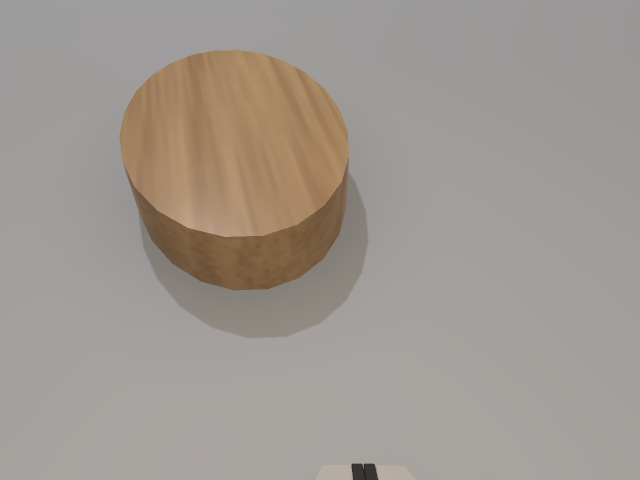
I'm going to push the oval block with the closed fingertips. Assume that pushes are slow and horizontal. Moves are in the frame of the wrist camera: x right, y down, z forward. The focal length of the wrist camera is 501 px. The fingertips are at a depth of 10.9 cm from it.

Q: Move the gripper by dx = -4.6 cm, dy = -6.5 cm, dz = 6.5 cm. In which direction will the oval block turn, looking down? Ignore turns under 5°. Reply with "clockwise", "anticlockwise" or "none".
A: clockwise
